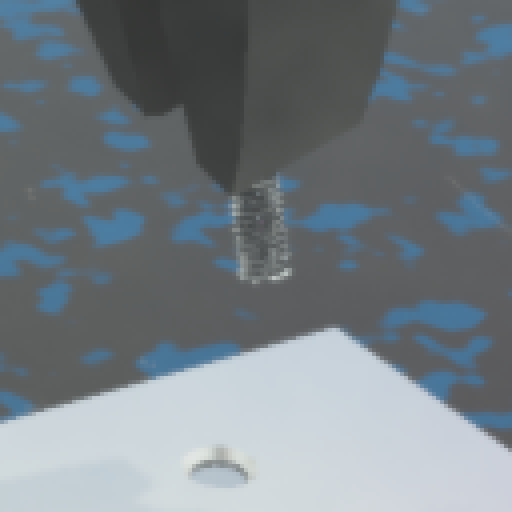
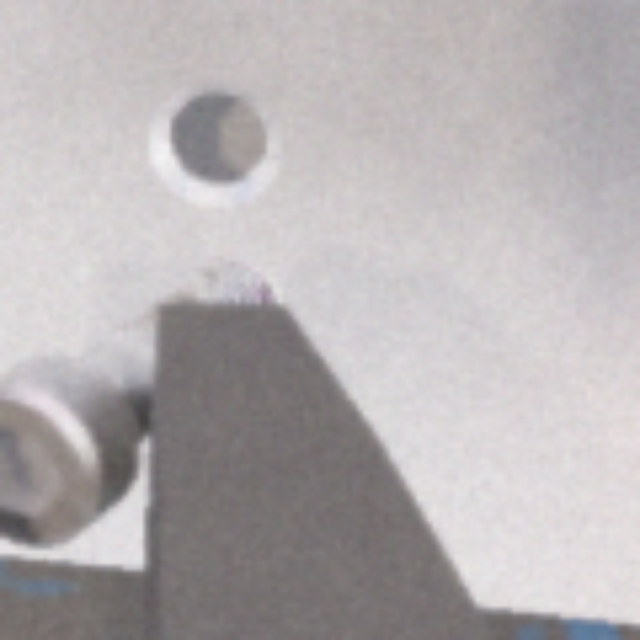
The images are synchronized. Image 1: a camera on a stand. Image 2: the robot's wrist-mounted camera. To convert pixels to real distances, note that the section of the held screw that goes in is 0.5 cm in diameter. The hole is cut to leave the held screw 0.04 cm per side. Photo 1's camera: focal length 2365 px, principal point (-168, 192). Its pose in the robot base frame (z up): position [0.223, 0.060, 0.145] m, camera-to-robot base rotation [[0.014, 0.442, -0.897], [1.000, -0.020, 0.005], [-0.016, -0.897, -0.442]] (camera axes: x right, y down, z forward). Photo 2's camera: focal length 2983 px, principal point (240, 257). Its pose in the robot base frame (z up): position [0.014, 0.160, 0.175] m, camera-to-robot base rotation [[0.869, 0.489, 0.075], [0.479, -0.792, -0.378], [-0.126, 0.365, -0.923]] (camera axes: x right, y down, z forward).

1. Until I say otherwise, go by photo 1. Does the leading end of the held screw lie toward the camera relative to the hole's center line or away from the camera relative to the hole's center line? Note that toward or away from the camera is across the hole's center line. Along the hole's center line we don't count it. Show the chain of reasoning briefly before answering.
Photo 1: leading end at (265, 274), hole at (219, 466)
Photo 2: leading end at (240, 302), hole at (215, 145)
Let g be the gap along the axis, d the offset away from photo 1's camera, and s the offset to the right in photo 1
s ≈ 3.0 mm
In photo 1 it looks 18.3 mm out along the axis: 0.84 g + 0.54 d = 18.3
In photo 2 it looks 4.1 mm across the axis (right is positive): -0.94 d + 0.33 s = 4.1
Solving: g = 23.9 mm, d = -3.3 mm
Final answer: toward

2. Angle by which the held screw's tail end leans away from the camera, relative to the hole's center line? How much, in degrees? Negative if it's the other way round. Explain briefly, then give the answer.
If it were straight, the held screw would be seen about 62° from end-on
It's seen about 77° from end-on
Its tail end leans 77 - 62 = 15° away from the camera, so its leading end points toward the camera
Final answer: +15

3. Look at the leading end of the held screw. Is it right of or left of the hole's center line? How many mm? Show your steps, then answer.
Leading end at (265, 274), hole at (219, 466)
Gap along the axis ≈ 23.8 mm
Pushed straight in, it lands at (249, 487)
Its miss has a component of 31.1 px right
Scale that way ≈ 10.2 px/mm
Offset = 31.1 / 10.2 = 3.0 mm
Final answer: 3.0 mm right

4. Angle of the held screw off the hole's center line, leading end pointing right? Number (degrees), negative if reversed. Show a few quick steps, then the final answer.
Leading end at (265, 274)
10 mm back along its center line: (252, 171)
If it were straight, that would be at (272, 179)
The difference has a component of 20.4 px left
At about 10.91 px/mm, that's 20.4 / 10.91 = 1.9 mm
Its tail end leans asin(1.9 / 10) = 11° that way, so its leading end points right
Final answer: +11
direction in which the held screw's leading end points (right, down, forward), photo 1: [0.15, 0.97, 0.17]
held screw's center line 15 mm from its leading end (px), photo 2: (99, 409)
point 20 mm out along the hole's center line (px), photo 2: (163, 273)
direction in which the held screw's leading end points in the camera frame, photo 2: [0.43, -0.31, 0.85]
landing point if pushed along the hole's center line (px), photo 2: (292, 145)
